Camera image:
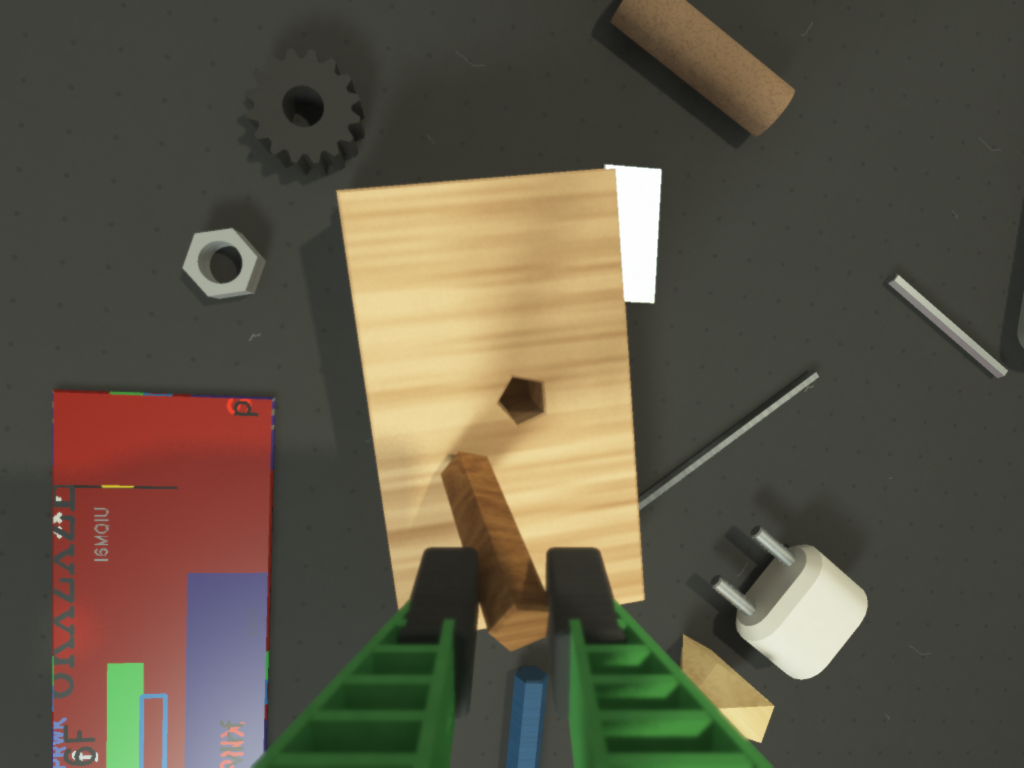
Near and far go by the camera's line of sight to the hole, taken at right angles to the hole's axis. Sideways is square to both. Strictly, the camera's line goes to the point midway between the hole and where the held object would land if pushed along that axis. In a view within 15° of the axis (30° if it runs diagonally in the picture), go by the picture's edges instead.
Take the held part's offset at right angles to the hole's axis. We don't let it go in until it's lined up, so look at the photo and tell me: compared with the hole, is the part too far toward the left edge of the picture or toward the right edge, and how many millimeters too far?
Toward the left edge, 19.7 mm
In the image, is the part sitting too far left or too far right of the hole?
Left
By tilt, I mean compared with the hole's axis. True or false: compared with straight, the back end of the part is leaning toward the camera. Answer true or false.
false
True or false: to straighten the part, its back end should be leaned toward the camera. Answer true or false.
true
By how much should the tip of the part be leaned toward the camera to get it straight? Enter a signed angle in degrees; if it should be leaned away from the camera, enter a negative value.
-20.0°
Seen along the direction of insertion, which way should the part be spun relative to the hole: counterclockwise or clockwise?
It should be spun counterclockwise.
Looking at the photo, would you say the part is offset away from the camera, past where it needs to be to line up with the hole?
Yes
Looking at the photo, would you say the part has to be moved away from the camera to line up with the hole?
No
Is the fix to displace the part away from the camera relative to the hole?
No
